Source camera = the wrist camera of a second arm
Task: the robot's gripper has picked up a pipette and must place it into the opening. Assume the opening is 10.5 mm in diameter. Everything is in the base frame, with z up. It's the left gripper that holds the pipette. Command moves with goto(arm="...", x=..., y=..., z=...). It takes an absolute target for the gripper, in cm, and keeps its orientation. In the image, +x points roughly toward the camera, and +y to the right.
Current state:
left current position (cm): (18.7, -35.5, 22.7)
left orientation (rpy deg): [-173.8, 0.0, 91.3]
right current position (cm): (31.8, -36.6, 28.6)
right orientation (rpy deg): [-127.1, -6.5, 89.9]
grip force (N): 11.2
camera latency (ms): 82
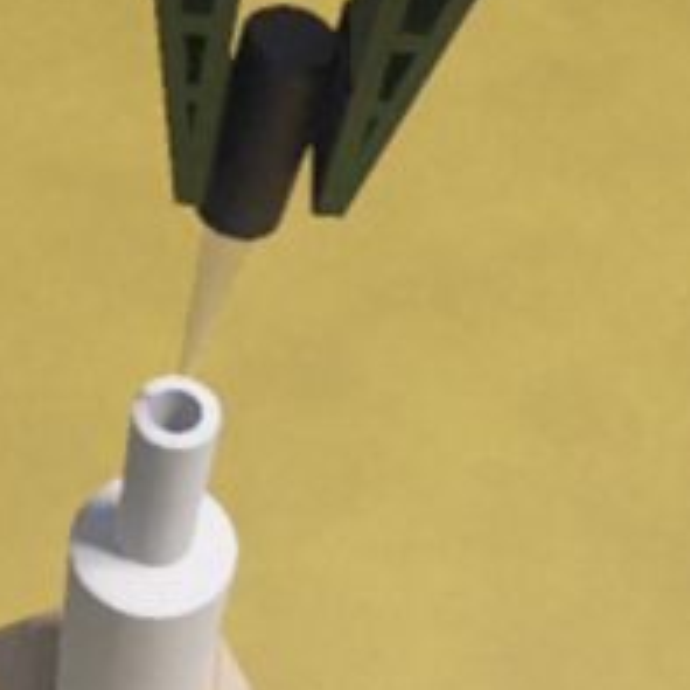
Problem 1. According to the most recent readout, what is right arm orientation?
[-127.1, -6.5, 89.9]
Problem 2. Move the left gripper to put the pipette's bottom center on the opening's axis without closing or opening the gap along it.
goto(arm="left", x=18.7, y=-35.5, z=22.7)
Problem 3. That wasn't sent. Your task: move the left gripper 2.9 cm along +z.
goto(arm="left", x=18.7, y=-35.5, z=25.6)
